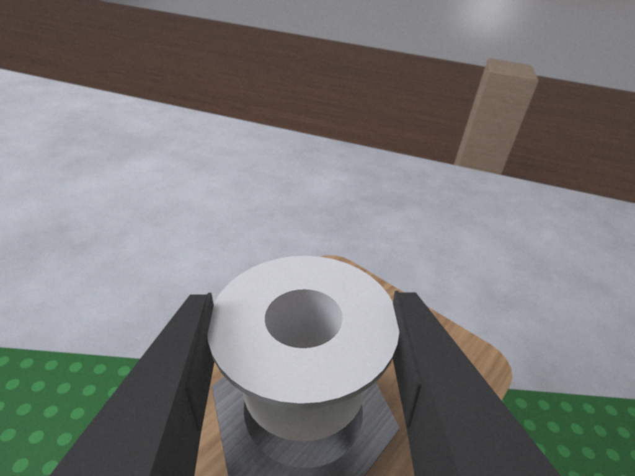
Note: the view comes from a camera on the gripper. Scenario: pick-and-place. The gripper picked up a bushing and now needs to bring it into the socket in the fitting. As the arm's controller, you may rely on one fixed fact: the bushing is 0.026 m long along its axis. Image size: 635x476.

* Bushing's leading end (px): [304, 381]
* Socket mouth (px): [303, 406]
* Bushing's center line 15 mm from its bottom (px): [303, 346]
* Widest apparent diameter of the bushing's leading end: 122 px
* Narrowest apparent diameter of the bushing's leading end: 107 px
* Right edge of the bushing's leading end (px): [364, 387]
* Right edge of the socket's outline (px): [362, 415]
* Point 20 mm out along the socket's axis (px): [309, 364]
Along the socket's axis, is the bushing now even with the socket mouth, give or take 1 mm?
No
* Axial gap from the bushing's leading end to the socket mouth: 15 mm
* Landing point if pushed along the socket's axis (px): [300, 411]
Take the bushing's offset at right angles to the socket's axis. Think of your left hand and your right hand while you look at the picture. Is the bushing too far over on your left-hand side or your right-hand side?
It's too far over on the left-hand side.
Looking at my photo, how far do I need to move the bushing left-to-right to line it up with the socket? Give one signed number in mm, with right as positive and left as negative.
+1 mm
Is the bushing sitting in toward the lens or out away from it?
in
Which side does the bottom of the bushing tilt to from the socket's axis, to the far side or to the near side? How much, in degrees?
Far side, 1 degree
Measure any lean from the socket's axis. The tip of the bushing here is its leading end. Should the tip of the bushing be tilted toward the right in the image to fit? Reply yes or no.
no
